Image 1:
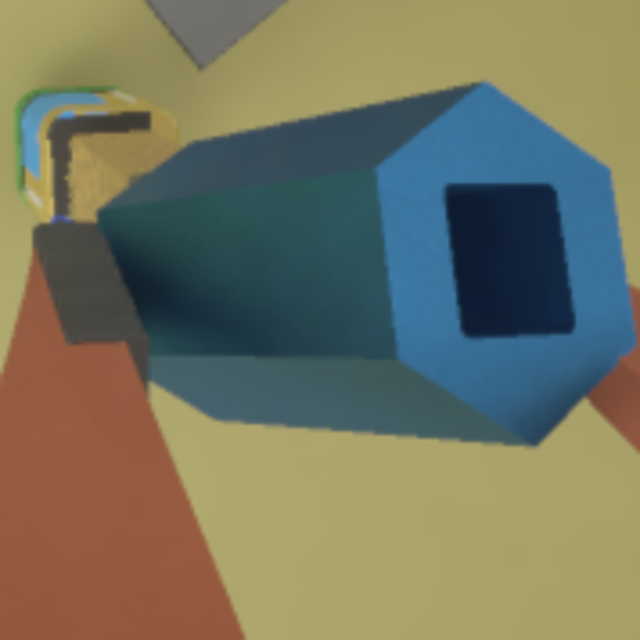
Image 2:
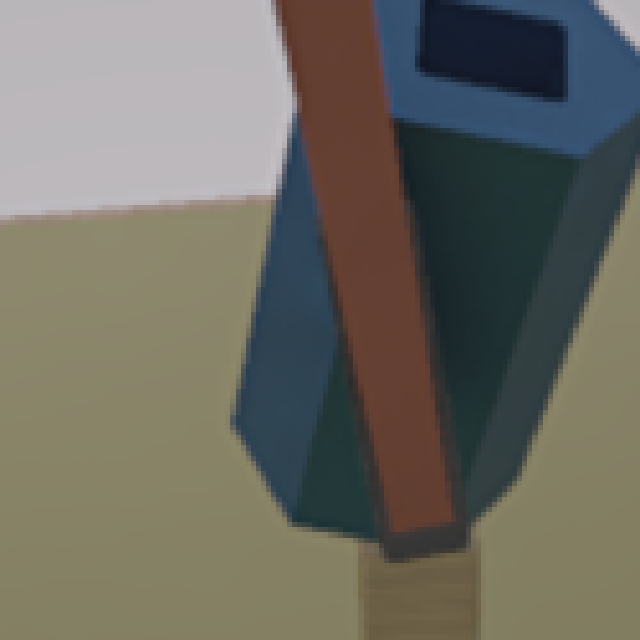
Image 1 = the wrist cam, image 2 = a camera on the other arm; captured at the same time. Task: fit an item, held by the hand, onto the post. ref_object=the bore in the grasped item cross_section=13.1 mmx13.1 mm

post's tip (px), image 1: [182, 224]
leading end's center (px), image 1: [201, 278]
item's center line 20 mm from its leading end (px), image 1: [315, 271]
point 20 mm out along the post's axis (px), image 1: [230, 258]
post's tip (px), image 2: [418, 529]
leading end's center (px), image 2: [374, 454]
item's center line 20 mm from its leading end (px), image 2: [420, 297]
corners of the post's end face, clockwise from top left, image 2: [357, 509], [473, 504], [482, 551], [361, 556]
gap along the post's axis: 9 mm
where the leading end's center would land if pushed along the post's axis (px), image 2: [375, 530]
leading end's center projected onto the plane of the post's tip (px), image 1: [182, 262]
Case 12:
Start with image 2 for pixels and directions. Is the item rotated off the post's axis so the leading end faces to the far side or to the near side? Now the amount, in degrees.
21° to the far side
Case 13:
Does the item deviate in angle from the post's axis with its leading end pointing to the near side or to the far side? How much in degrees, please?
21° to the far side
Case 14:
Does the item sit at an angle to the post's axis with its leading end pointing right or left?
left
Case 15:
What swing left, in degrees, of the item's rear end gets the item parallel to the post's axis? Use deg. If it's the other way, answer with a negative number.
14
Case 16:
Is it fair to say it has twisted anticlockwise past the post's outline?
No
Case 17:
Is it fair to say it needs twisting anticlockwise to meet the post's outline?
Yes
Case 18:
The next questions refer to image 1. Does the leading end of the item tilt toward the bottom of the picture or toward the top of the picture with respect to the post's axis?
down
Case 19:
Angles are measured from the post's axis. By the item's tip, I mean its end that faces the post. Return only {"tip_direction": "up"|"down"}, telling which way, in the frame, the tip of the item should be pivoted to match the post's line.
{"tip_direction": "up"}
